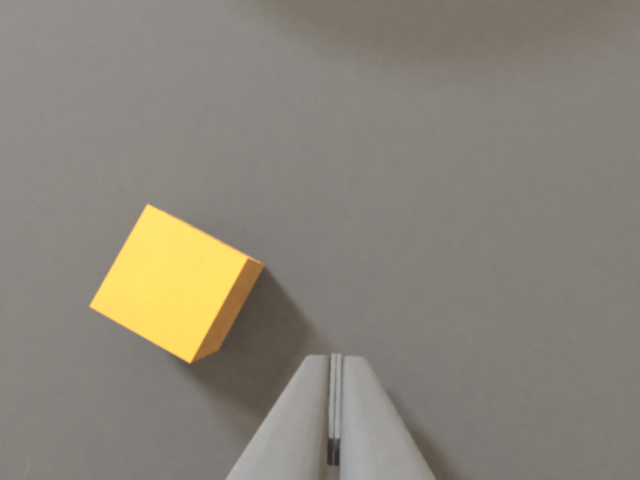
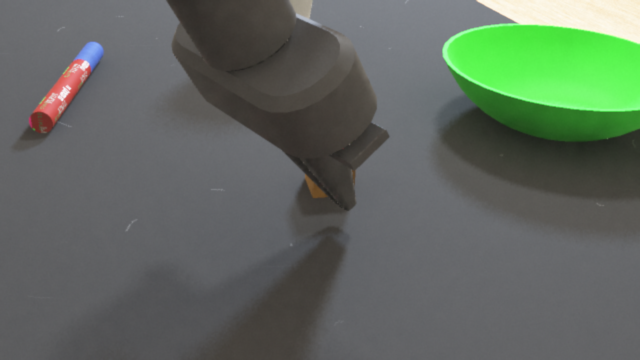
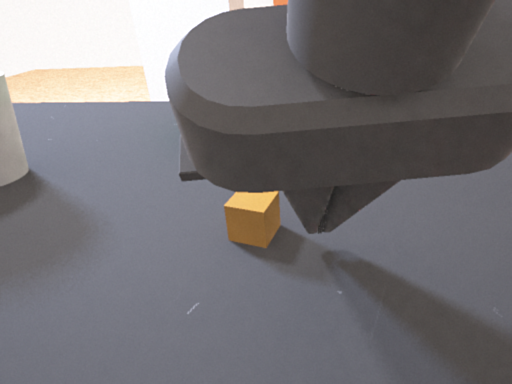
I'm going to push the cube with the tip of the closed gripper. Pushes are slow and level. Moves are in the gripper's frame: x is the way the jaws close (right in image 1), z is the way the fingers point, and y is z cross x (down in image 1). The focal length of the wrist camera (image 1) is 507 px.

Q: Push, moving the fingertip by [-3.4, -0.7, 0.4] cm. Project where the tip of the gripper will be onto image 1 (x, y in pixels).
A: [196, 325]

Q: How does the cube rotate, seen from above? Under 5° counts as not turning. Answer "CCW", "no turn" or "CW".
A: CW

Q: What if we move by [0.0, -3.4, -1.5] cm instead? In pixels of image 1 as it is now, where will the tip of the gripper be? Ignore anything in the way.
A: [339, 267]
